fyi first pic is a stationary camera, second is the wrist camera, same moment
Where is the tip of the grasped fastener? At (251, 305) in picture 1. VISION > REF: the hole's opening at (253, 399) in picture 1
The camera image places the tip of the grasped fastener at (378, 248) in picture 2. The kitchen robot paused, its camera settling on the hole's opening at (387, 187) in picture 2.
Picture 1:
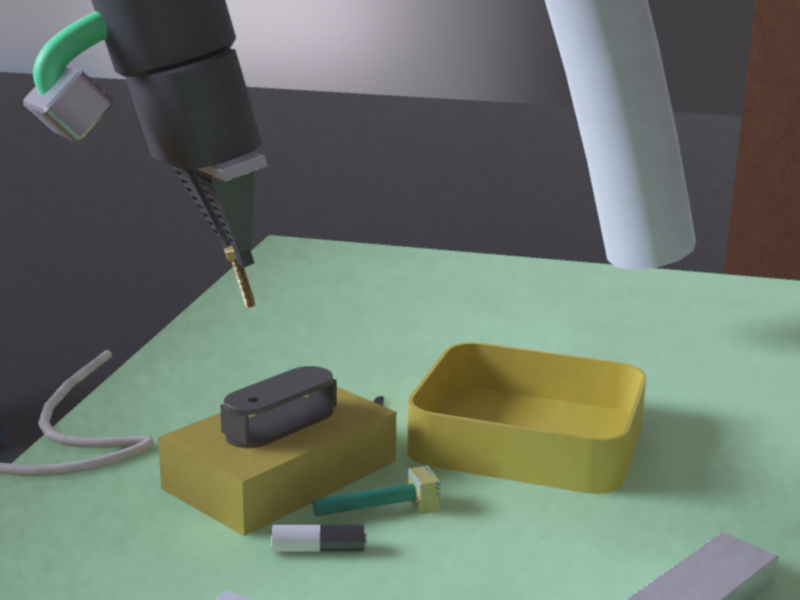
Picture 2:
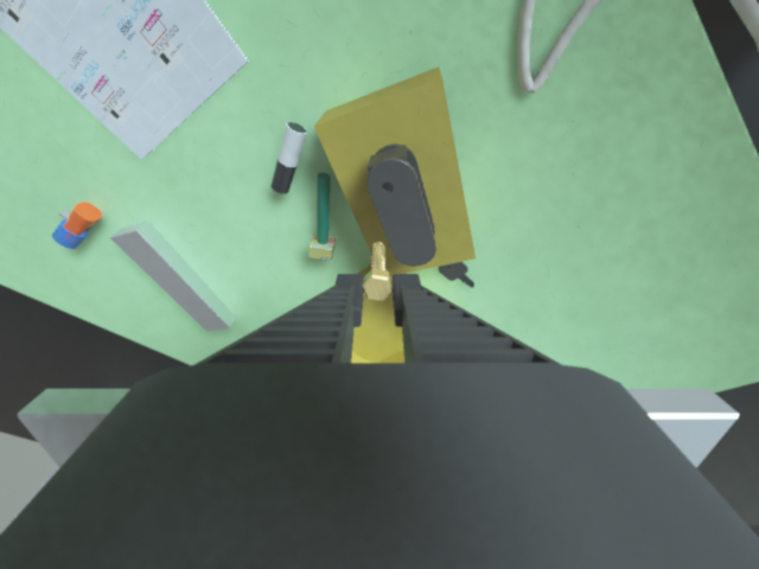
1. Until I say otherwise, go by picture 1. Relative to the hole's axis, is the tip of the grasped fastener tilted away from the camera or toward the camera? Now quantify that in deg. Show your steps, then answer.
Tip at (251, 305)
20 mm back along its center line: (241, 273)
If it were straight, that would be at (250, 272)
The difference has a component of 0.0 px toward the camera
At about 0.59 px/mm, that's 0.0 / 0.59 = 0.0 mm
Its rear end leans asin(0.0 / 20) = 0° that way
=> 0 deg

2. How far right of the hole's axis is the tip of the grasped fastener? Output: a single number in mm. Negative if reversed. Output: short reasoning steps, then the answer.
Tip at (251, 305), hole at (253, 399)
Gap along the axis ≈ 58.1 mm
Pushed straight in, it lands at (253, 399)
Its miss has a component of 0.0 px right
Scale that way ≈ 1.74 px/mm
Offset = 0.0 / 1.74 = 0.0 mm
=> 0.0

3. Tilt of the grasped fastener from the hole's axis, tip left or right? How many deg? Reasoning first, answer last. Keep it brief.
Tip at (251, 305)
20 mm back along its center line: (241, 273)
If it were straight, that would be at (250, 272)
The difference has a component of 9.2 px left
At about 1.82 px/mm, that's 9.2 / 1.82 = 5.1 mm
Its rear end leans asin(5.1 / 20) = 15° that way, so its tip points right
=> right, 15 deg
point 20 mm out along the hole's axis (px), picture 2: (384, 205)
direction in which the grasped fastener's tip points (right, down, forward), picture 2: [0.00, -0.48, 0.88]
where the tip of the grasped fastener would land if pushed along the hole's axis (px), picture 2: (387, 187)
